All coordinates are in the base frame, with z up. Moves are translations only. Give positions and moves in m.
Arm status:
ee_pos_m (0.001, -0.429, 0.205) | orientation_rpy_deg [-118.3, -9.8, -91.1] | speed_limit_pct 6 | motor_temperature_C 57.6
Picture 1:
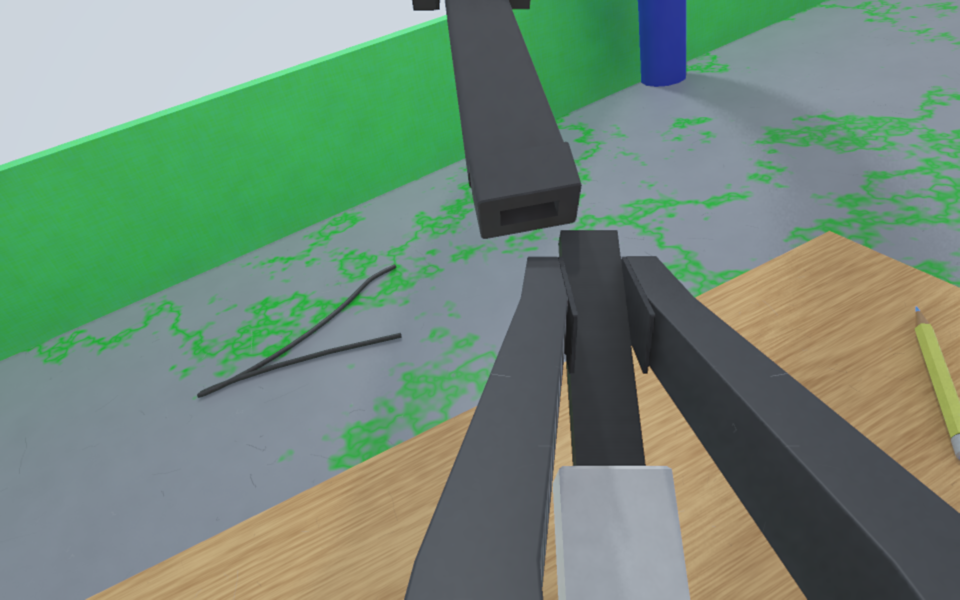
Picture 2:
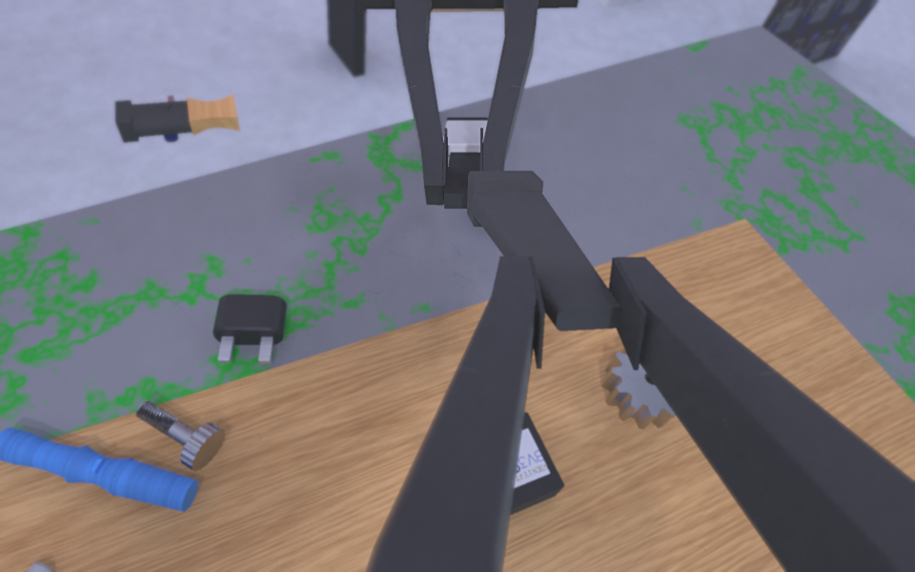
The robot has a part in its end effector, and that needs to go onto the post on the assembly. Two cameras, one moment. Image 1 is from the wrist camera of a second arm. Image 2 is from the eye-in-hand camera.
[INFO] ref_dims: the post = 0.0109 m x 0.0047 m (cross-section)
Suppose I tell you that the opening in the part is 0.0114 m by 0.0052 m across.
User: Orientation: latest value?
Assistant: [-118.3, -9.8, -91.1]
